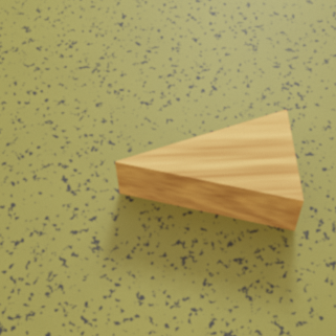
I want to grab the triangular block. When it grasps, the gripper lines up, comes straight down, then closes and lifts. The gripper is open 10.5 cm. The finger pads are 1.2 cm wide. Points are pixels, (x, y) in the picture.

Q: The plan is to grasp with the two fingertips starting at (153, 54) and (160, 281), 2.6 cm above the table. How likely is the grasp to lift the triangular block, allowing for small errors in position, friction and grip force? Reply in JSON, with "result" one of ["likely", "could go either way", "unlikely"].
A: {"result": "unlikely"}
